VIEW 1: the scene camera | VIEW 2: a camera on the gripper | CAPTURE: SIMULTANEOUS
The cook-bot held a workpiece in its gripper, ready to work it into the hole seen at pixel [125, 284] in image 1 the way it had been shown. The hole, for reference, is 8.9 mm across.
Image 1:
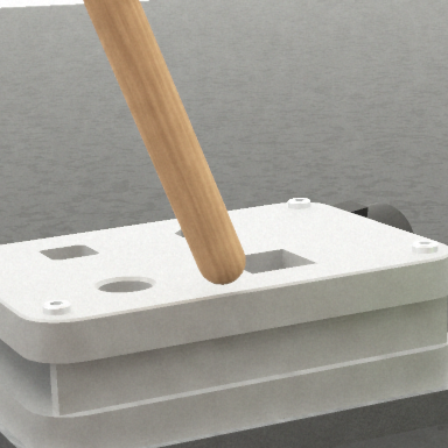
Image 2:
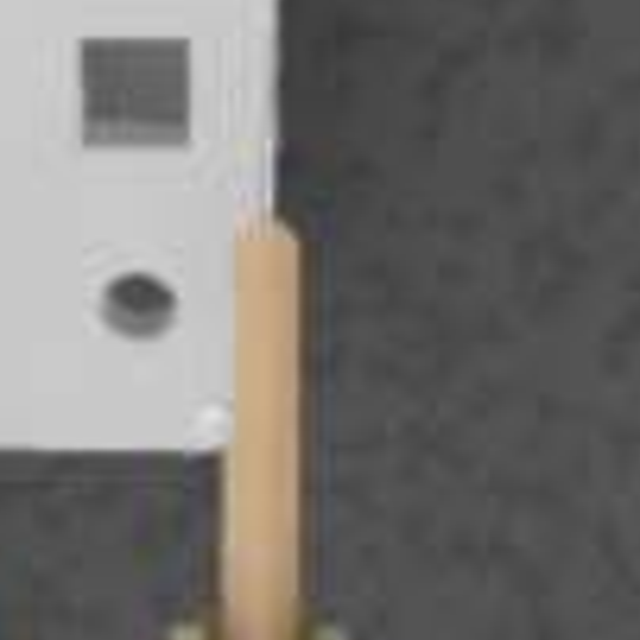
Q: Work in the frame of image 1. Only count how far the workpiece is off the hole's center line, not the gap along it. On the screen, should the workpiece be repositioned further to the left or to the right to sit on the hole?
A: It should be repositioned further to the left.

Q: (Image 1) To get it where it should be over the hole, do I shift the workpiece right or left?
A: left

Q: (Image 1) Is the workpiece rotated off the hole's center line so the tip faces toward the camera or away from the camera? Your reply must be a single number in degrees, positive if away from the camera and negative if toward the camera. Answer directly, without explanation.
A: 8

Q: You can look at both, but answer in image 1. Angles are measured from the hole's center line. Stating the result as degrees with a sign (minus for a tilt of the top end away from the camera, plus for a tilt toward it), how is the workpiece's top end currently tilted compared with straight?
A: +8°

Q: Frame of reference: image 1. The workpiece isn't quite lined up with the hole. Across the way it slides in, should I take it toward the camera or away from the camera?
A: away

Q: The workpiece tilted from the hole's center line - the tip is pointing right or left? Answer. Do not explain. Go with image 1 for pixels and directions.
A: Right

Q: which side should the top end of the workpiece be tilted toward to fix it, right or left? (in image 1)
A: right

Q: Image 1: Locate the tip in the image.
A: (229, 280)

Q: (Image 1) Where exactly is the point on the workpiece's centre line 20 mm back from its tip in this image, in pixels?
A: (182, 169)

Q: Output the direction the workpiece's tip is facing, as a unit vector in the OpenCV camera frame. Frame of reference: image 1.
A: [0.40, 0.85, 0.34]

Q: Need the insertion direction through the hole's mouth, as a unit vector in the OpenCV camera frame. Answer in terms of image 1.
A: [0.07, 0.96, 0.26]

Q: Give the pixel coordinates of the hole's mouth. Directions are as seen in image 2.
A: (139, 309)

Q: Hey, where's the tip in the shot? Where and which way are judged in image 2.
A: (265, 229)

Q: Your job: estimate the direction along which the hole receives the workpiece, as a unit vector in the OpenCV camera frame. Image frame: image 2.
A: [0.01, -0.68, 0.74]

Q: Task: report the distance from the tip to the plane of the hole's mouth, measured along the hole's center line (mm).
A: 2

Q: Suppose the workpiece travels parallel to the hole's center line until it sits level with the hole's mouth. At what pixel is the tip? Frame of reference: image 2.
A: (265, 220)

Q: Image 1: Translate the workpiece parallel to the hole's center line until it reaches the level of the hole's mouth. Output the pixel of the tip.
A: (230, 293)
